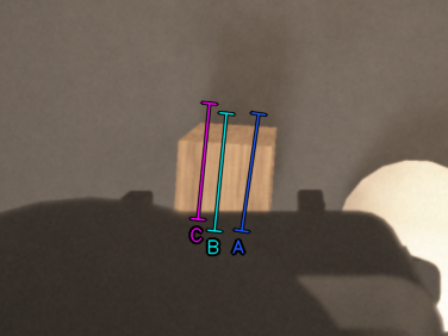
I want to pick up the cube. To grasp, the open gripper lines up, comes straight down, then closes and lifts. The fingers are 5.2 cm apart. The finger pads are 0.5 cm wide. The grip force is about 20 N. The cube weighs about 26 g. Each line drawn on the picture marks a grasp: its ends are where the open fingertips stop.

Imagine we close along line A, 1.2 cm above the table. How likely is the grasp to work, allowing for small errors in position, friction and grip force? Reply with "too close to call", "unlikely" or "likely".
likely
